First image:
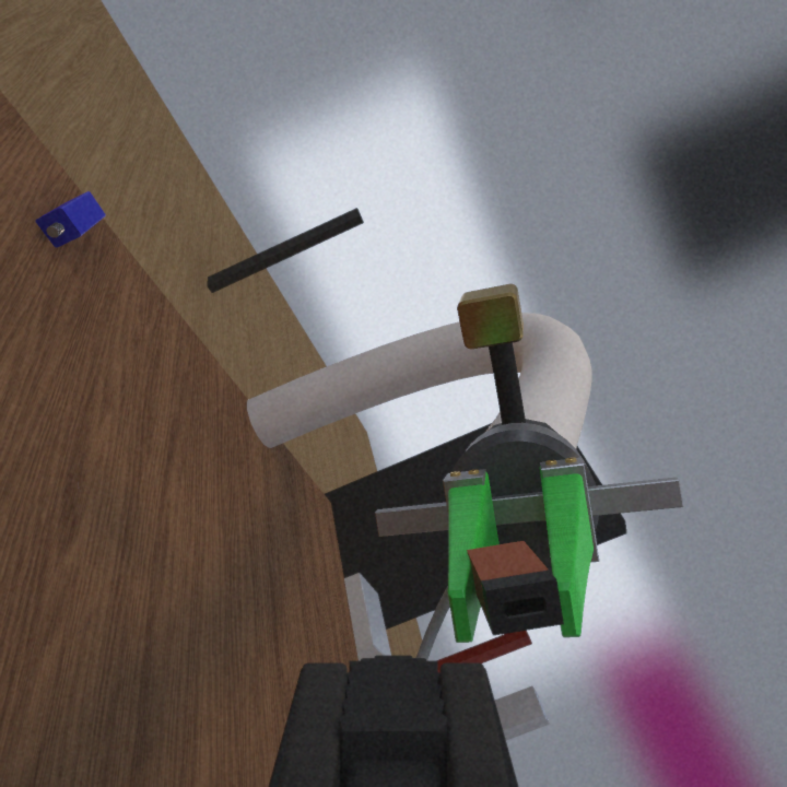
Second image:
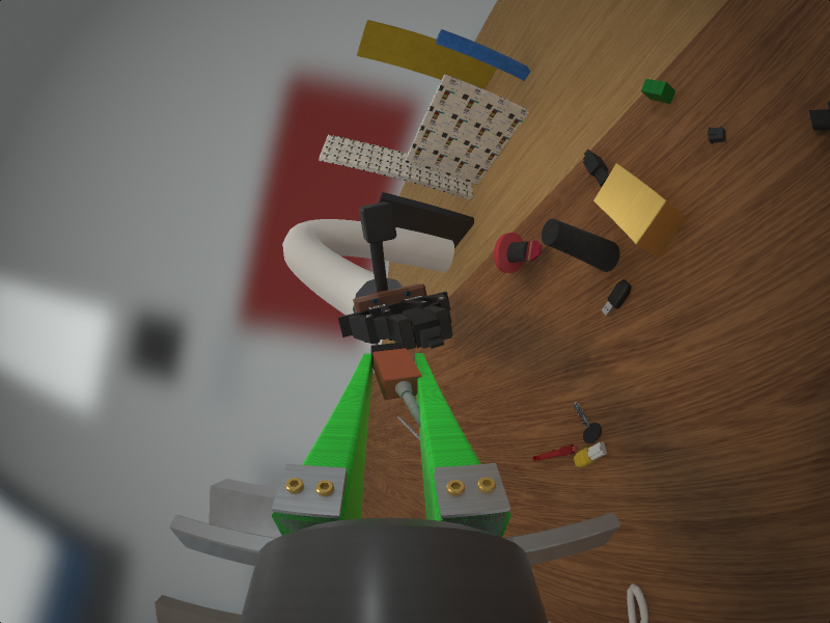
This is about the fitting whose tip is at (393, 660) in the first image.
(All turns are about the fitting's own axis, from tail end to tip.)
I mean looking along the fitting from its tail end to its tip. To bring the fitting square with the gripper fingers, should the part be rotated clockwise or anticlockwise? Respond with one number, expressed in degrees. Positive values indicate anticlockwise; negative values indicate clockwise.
0
